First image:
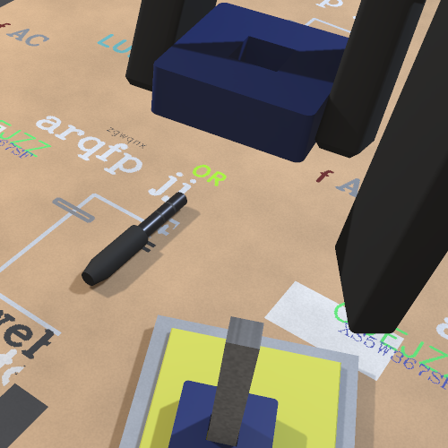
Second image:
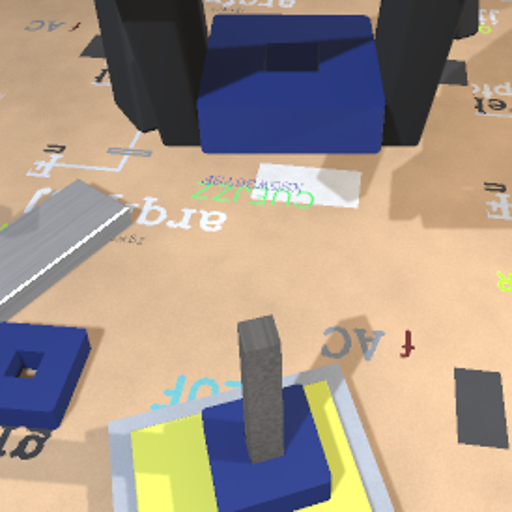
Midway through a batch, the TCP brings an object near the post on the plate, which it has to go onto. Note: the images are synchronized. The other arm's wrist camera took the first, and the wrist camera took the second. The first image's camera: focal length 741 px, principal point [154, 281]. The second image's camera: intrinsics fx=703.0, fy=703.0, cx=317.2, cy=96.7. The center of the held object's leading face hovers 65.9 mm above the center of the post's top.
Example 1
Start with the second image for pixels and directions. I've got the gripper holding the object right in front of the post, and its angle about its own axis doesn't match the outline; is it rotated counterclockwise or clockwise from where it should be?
It's rotated 15° clockwise from where it should be.

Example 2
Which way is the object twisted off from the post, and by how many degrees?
Clockwise, 15°

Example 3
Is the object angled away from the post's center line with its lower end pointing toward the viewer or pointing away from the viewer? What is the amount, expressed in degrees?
2° away
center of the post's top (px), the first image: [245, 332]
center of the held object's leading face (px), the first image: [254, 100]
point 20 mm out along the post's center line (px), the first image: [256, 279]
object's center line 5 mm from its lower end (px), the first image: [258, 76]
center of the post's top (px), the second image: [258, 332]
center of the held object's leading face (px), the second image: [291, 101]
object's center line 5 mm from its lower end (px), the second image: [291, 79]
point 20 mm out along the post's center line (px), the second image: [256, 274]
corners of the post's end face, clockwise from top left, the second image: [237, 322], [272, 314], [281, 343], [244, 352]
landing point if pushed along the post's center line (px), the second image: [292, 333]
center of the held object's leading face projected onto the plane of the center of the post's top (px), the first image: [216, 319]
